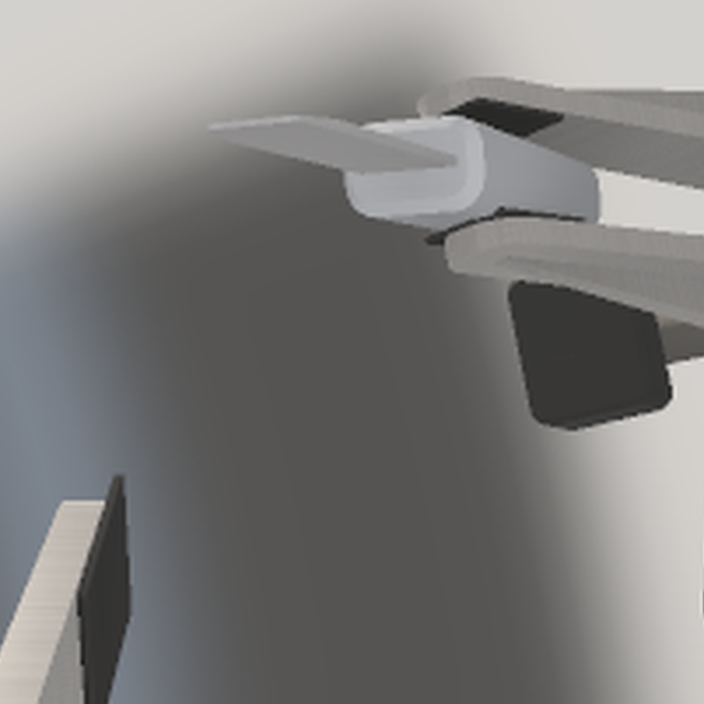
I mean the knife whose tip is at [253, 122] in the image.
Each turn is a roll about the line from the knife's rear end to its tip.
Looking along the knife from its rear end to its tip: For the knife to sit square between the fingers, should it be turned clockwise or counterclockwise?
clockwise

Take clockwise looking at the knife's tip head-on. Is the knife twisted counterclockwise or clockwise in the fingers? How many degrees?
clockwise, 11.4°

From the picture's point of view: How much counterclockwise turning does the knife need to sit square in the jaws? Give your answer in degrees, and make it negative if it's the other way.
11.4

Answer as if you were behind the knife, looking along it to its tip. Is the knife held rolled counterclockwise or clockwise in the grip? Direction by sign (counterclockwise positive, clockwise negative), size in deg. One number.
11.4
